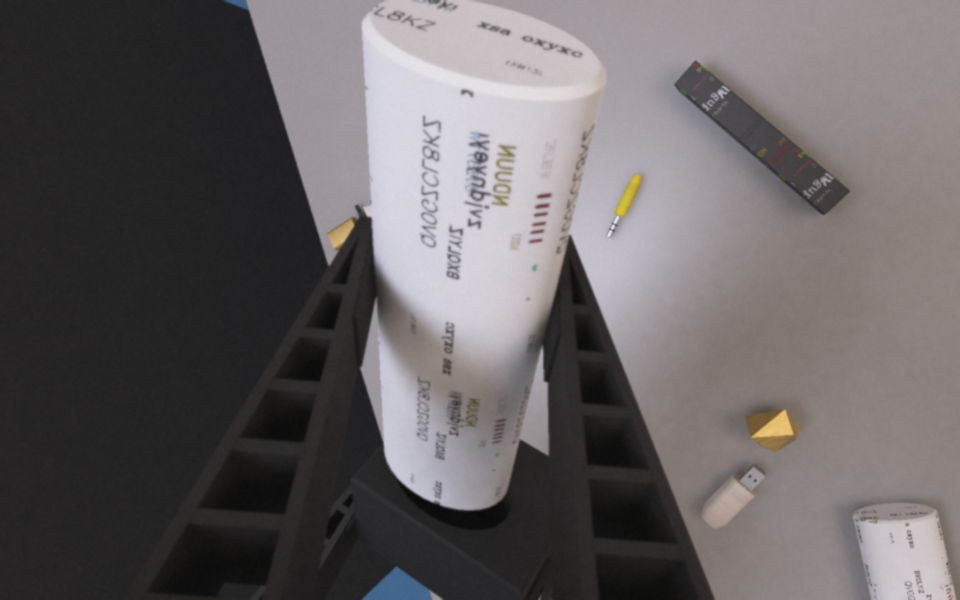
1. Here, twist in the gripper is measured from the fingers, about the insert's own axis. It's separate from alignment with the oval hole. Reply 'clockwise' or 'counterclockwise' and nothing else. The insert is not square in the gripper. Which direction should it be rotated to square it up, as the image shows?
counterclockwise
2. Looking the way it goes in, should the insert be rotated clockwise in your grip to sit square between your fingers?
No
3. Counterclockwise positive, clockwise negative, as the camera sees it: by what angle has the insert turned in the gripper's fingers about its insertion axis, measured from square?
-24°
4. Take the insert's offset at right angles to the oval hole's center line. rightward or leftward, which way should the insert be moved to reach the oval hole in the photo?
rightward
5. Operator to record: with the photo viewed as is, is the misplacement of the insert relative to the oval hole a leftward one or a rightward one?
Leftward
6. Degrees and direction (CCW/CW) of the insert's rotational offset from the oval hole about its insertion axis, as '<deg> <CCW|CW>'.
6 CCW
